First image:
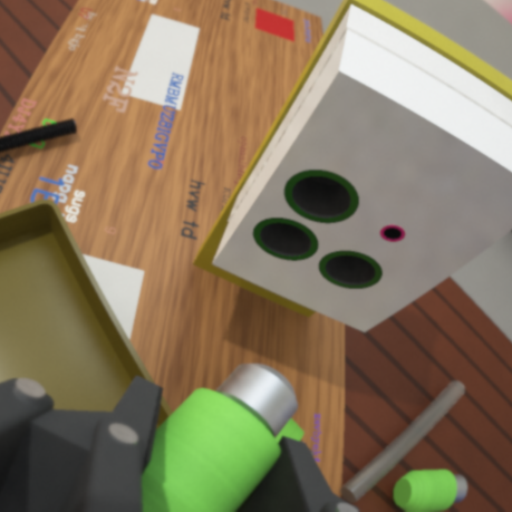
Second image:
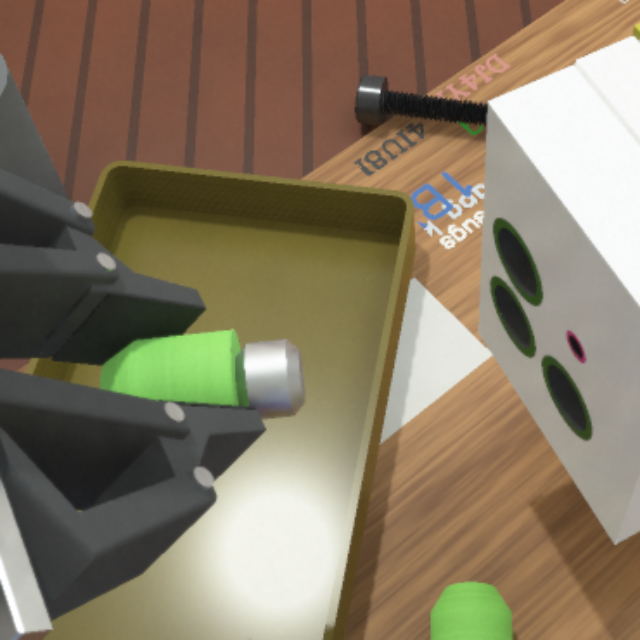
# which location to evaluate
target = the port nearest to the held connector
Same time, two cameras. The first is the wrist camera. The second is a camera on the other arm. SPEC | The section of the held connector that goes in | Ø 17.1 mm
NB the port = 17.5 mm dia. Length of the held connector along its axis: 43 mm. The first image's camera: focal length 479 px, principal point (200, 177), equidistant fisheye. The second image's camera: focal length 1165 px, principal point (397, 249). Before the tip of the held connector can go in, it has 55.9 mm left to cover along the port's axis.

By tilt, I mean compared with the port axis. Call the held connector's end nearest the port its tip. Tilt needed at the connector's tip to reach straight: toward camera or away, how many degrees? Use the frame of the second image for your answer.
Away, 10°
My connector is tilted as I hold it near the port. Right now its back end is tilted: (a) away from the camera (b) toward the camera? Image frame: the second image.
a
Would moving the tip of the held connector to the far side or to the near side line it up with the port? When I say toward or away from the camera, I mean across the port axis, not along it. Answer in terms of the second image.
near side
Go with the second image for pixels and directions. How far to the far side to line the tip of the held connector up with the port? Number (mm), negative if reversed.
-2.3
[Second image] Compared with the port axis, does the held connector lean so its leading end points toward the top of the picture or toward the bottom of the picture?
down
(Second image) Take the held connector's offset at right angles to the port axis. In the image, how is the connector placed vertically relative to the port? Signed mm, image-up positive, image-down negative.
-2.6 mm
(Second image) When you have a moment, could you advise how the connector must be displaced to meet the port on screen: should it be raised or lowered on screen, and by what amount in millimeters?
Raised, 2.6 mm
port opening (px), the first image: (321, 197)
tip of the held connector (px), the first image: (272, 382)
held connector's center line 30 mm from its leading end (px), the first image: (187, 479)
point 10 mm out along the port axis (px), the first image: (315, 223)
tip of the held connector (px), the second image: (301, 376)
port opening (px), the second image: (517, 262)
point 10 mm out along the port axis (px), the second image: (479, 279)
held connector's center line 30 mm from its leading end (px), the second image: (167, 391)
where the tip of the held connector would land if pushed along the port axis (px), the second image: (519, 273)
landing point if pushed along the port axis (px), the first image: (319, 205)
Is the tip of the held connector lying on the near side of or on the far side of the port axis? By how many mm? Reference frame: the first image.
far side, 3.5 mm
